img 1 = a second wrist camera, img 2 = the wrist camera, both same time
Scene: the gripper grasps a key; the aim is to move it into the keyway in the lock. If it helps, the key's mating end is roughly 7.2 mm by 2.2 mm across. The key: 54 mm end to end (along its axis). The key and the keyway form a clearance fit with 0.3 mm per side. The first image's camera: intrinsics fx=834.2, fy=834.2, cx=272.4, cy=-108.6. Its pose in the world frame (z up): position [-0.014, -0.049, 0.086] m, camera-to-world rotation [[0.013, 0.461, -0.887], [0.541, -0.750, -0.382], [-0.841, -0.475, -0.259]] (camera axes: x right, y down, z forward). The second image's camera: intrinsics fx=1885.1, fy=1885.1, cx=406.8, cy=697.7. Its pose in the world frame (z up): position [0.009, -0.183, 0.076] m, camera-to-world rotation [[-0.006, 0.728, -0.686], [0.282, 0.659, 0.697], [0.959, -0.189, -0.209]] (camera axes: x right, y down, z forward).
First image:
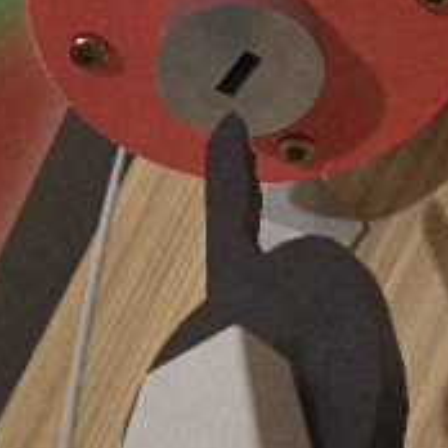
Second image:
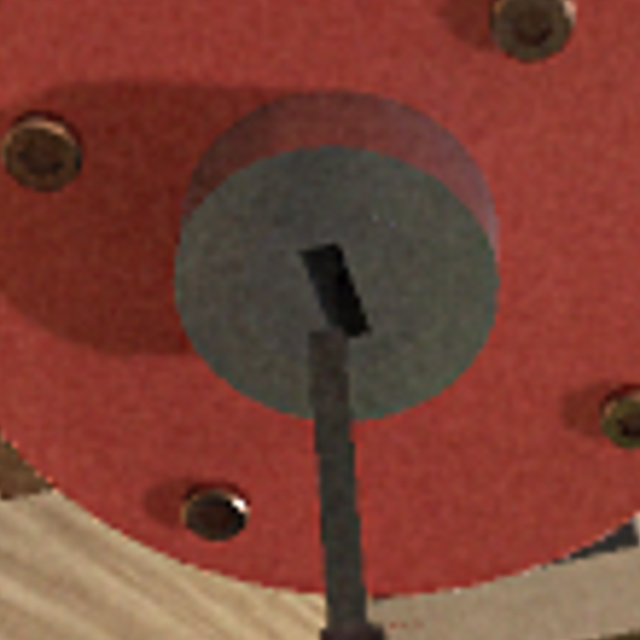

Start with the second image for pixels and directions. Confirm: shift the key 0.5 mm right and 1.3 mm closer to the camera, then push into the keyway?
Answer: Not yet. That move goes the wrong way. Tilt the key's tail end 6° left and 9° closer to the camera, pivoting on its leading end. Turn it 17° counterclockwise, as seen from its tail end. Shift the key 0.5 mm right and 1.3 mm farther from the camera. Then guide it straight in.

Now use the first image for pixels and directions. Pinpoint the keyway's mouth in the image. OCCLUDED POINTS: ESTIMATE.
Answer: (238, 73)

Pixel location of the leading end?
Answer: (231, 120)

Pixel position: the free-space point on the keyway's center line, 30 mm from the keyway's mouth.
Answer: (231, 270)

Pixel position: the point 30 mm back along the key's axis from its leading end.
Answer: (244, 306)

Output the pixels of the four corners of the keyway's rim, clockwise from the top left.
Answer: (245, 49), (263, 58), (232, 97), (214, 88)

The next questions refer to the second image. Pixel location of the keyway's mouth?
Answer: (336, 292)

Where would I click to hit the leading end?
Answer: (325, 341)

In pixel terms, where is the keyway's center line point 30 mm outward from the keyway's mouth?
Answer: (319, 591)

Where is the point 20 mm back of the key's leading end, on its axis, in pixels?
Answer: (343, 584)

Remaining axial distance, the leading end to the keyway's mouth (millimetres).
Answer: 7.5 mm

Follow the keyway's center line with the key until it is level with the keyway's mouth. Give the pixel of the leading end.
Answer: (329, 276)

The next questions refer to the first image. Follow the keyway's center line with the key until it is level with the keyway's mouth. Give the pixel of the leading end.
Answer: (233, 80)

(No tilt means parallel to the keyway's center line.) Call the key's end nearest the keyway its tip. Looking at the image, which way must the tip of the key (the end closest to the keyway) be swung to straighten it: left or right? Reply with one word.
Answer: right

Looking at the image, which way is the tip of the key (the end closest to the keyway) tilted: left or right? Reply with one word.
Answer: left
